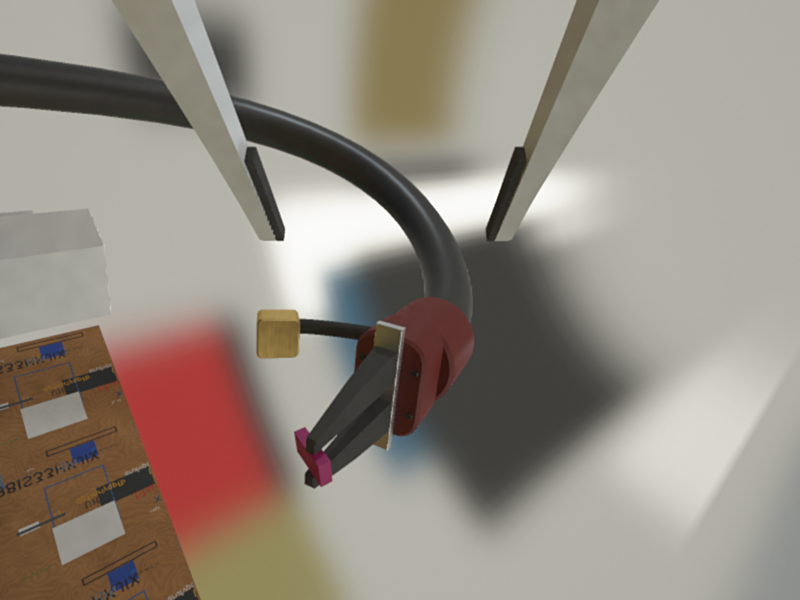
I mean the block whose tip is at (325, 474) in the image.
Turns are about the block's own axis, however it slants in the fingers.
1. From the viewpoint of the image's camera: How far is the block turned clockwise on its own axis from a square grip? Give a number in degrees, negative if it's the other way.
-9
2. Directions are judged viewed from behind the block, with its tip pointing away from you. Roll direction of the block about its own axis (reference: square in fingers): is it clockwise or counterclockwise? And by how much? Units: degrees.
9° clockwise
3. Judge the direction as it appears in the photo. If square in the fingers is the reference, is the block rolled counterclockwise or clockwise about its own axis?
Counterclockwise
